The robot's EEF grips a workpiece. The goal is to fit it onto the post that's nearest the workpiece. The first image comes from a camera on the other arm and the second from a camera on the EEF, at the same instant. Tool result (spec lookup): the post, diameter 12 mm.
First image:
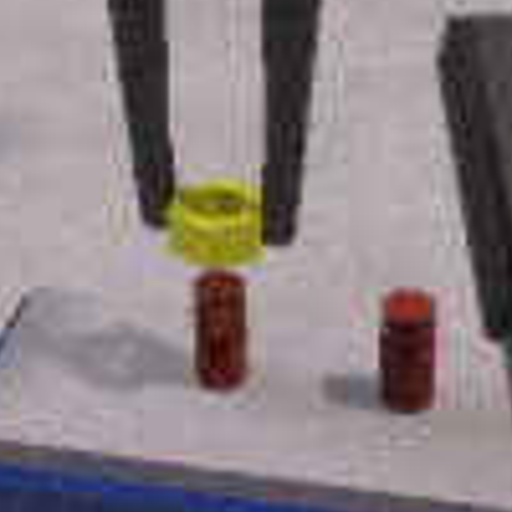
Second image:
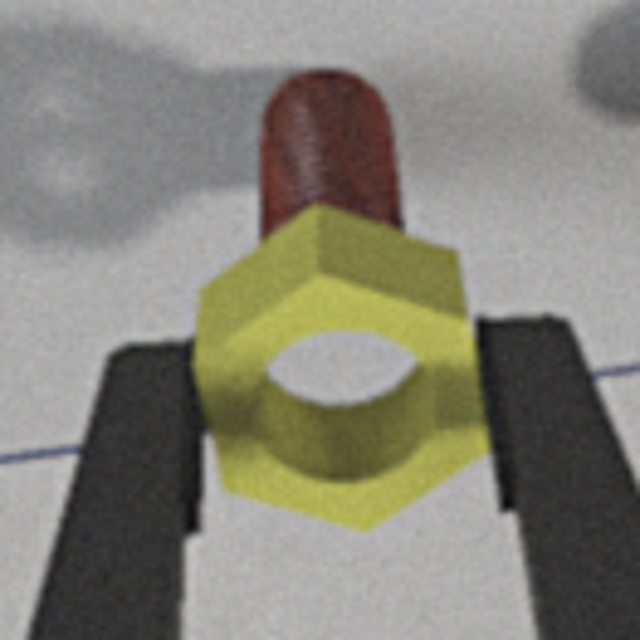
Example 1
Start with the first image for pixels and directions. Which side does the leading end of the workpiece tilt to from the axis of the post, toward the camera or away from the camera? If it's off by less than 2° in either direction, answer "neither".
neither

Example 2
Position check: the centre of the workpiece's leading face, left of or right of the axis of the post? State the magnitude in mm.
0 mm

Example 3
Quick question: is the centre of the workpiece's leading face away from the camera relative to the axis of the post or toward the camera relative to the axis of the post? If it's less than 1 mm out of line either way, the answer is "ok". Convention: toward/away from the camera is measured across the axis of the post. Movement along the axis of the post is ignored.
ok
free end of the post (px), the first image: [219, 283]
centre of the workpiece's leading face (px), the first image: [218, 244]
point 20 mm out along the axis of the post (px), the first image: [217, 202]
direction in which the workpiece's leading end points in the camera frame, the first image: [0.05, 0.92, 0.39]
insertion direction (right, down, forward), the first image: [0.05, 0.92, 0.39]
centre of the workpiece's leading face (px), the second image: [339, 331]
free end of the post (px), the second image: [334, 266]
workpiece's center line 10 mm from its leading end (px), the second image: [343, 407]
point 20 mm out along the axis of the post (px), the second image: [343, 412]
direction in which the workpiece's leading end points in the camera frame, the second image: [-0.03, -0.48, 0.87]
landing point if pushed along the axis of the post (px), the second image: [335, 264]
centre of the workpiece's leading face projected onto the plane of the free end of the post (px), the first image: [219, 283]
